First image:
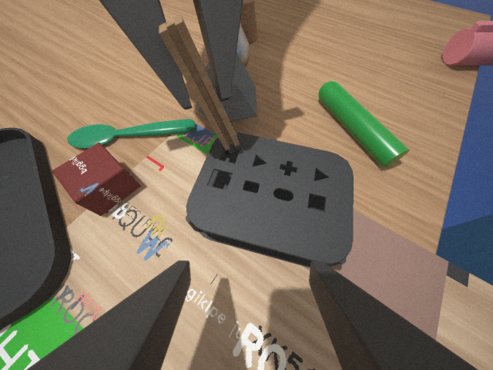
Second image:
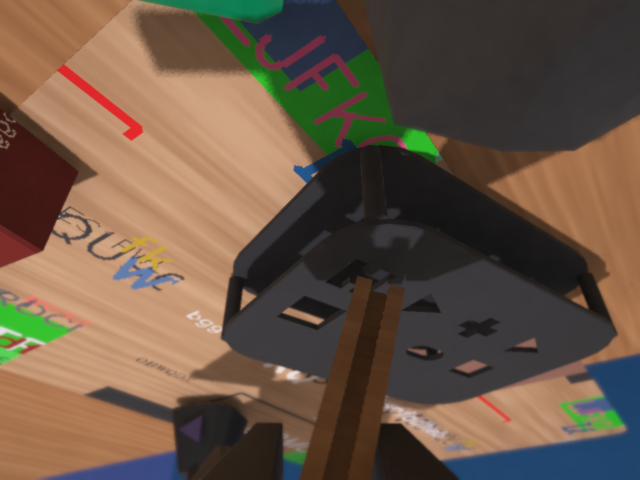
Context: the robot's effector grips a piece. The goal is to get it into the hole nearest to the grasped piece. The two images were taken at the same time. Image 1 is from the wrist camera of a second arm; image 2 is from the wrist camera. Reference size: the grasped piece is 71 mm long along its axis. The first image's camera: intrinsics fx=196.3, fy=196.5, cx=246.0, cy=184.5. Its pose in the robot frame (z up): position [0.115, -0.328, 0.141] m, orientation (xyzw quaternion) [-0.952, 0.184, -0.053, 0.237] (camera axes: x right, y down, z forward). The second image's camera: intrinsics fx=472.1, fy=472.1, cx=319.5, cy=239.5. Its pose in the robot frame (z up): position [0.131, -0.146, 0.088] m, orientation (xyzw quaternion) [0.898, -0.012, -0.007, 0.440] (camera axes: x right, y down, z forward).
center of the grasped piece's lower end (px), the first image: [231, 142]
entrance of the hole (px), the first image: [229, 154]
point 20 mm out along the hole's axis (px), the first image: [227, 135]
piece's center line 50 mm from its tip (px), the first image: [195, 73]
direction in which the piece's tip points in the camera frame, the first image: [0.29, 0.51, 0.81]
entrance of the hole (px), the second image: [360, 279]
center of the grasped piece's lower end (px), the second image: [377, 297]
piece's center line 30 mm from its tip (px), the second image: [348, 418]
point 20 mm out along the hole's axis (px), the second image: [365, 356]
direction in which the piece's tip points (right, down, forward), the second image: [0.26, -0.65, 0.72]
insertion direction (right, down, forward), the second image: [0.00, -0.79, 0.61]
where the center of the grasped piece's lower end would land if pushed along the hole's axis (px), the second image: [374, 270]
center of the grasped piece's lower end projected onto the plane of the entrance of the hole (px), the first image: [231, 149]
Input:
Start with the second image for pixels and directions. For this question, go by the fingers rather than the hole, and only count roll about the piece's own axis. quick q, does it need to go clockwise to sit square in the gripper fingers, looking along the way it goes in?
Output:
no
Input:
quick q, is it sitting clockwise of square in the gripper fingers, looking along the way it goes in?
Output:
yes
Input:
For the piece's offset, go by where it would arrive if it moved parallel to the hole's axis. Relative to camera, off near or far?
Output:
Near
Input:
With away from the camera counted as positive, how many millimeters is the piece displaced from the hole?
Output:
-3.8 mm
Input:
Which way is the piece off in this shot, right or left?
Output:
It's off to the right.
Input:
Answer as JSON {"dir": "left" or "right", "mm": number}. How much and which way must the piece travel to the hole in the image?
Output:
{"dir": "left", "mm": 3.6}
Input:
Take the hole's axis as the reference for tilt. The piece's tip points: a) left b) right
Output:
b
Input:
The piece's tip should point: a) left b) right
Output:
a
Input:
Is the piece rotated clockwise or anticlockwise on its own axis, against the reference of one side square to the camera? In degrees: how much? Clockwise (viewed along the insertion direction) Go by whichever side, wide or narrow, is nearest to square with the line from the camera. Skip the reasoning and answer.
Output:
clockwise, 1 deg
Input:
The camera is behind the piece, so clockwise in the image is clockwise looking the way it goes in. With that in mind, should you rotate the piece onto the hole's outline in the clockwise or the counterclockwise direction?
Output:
Rotate it in the clockwise direction.
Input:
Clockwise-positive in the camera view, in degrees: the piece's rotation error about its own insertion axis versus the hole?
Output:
-32°
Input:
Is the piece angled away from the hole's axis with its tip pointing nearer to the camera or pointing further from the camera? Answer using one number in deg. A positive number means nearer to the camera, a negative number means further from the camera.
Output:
-12
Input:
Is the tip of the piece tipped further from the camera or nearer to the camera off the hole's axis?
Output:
further
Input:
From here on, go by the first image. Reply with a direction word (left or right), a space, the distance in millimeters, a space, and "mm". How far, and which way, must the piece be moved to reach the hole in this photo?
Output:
left 2.0 mm
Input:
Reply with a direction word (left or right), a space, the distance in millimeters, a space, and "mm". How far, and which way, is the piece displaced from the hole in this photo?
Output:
right 2.0 mm
